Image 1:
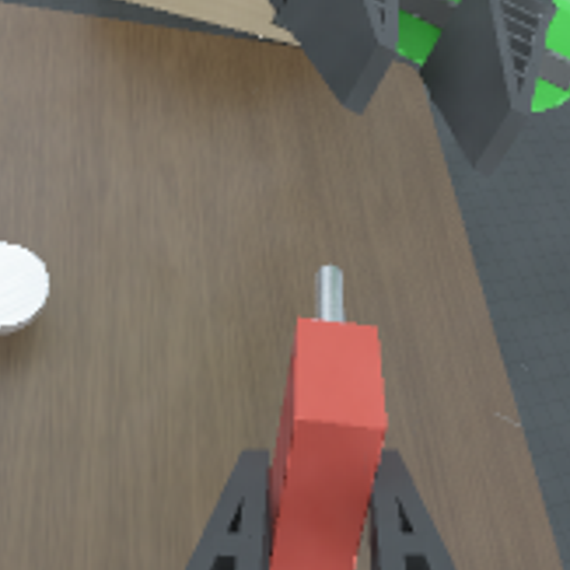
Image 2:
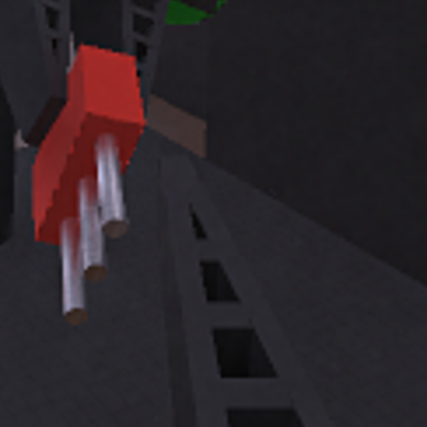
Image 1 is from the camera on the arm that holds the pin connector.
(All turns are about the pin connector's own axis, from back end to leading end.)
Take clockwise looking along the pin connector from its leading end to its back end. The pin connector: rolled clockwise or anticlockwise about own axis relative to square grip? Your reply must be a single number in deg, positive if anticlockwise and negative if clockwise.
9
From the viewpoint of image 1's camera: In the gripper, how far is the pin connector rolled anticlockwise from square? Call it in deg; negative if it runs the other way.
-9
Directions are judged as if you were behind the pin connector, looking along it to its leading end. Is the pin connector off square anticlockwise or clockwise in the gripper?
clockwise
